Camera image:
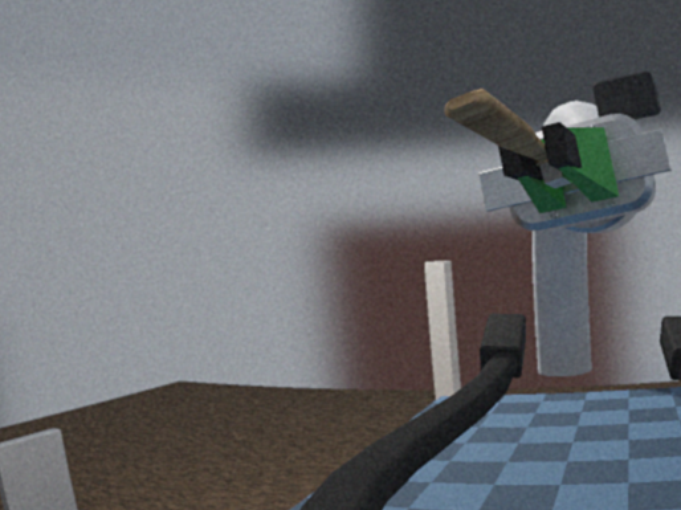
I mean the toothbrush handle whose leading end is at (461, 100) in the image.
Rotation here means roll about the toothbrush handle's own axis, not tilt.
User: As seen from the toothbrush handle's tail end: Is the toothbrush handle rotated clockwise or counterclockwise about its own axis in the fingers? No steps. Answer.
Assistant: clockwise

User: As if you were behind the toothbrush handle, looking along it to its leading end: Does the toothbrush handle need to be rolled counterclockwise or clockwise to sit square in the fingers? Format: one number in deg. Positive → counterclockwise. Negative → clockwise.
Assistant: 6

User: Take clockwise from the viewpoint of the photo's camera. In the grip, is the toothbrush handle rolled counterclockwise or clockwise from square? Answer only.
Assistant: counterclockwise

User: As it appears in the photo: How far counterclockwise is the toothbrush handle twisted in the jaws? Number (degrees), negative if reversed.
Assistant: 6

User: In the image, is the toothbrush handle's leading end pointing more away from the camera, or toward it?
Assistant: toward
